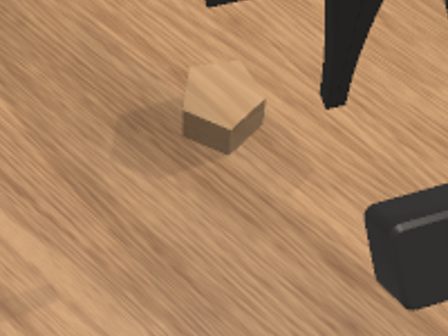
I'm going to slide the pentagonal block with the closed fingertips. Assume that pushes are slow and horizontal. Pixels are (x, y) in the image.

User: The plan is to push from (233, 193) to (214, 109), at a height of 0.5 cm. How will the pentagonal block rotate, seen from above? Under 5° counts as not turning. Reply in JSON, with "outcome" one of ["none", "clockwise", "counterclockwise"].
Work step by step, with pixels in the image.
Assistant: In the image, it goes mostly up.
The center of mass is at (221, 105). Projected to the push's height, it's at (220, 113).
The push's line passes through the center of mass.
Pushing up, through the center of mass, slides it with almost no turn.
Answer: {"outcome": "none"}
